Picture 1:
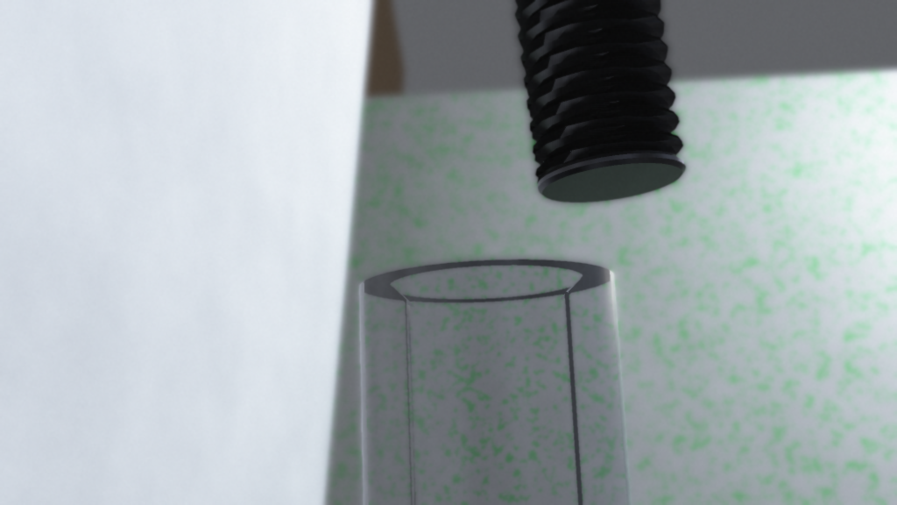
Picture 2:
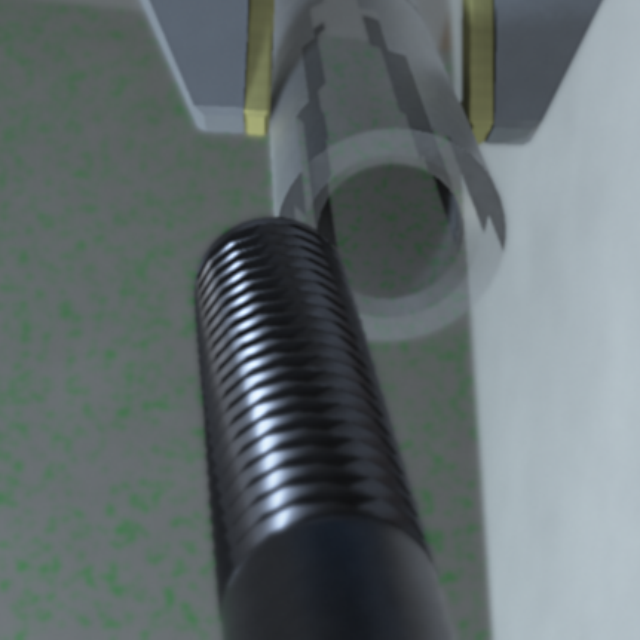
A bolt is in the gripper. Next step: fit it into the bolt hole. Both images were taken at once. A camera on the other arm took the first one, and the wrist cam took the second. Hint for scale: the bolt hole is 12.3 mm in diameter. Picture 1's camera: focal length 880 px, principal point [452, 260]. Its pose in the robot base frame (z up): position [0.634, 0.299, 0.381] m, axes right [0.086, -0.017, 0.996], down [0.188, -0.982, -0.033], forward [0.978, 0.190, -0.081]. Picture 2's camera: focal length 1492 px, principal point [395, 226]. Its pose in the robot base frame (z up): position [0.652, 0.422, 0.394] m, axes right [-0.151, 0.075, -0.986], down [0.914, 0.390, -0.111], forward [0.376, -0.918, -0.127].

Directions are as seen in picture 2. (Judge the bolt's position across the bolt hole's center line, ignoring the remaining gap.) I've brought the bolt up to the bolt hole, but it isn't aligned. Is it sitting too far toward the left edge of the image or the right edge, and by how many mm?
The left edge, 10 mm
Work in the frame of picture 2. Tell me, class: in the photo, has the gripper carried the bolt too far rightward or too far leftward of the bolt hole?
It has carried it too far leftward.
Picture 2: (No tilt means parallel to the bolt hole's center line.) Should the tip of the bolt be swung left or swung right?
It should be swung right.
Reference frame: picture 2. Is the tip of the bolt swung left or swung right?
It's swung left.
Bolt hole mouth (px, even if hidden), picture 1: [486, 283]
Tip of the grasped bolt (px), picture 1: [611, 184]
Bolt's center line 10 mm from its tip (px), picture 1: [594, 64]
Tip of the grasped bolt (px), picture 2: [269, 283]
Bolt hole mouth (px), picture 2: [391, 238]
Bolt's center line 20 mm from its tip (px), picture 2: [294, 413]
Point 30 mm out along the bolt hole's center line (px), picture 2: [435, 425]
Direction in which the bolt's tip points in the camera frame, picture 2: [-0.16, -0.39, 0.91]
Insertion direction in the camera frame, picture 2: [-0.10, -0.39, 0.91]
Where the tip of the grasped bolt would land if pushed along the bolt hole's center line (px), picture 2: [267, 244]
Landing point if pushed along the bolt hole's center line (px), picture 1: [618, 280]
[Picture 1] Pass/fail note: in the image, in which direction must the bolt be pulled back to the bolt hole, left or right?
Left
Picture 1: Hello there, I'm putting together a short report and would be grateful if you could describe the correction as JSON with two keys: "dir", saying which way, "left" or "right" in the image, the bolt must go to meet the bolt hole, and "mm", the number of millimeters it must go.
{"dir": "left", "mm": 10}
